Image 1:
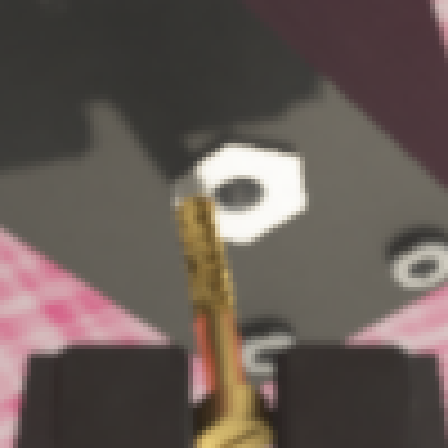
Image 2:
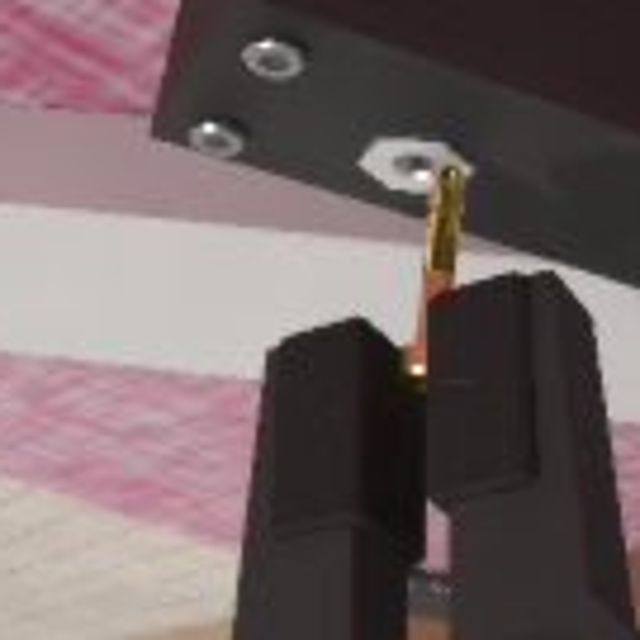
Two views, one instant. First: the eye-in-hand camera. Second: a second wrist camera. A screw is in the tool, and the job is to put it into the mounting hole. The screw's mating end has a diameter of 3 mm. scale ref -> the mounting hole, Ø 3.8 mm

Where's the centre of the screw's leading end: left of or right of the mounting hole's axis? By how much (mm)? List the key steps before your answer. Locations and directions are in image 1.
Tip at [195, 207], mounting hole at [238, 195]
Gap along the axis ≈ 1.1 mm
Pushed straight in, it lands at [193, 196]
Its miss has a component of 43.8 px left
Scale that way ≈ 13.37 px/mm
Offset = 43.8 / 13.37 = 3.3 mm
So: Left, 3.3 mm

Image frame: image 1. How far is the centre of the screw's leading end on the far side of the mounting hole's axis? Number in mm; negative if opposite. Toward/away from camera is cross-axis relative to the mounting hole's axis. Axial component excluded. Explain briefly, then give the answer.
Image 1: tip at [195, 207], mounting hole at [238, 195]
Image 2: tip at [448, 173], mounting hole at [415, 166]
Let g be the gap along the axis, d the offset away from image 1's camera, and s the offset to the right in image 1
s ≈ -3.3 mm
In image 1 it looks 0.2 mm out along the axis: 0.76 g + 0.65 d + 0.01 s = 0.2
In image 2 it looks 0.3 mm out along the axis: 0.87 g - 0.38 d + 0.31 s = 0.3
Solving: g = 1.1 mm, d = -0.9 mm
So: -0.9
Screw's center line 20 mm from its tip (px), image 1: [233, 430]
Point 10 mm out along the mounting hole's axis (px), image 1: [260, 299]
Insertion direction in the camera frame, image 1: [-0.16, -0.83, 0.53]
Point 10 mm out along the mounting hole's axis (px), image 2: [403, 262]
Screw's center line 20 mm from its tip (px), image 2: [428, 374]
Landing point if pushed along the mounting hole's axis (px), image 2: [450, 163]

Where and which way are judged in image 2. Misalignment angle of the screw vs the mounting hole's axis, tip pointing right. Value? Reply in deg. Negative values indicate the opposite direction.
-1

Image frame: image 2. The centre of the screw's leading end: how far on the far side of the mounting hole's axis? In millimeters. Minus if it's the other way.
-1.3
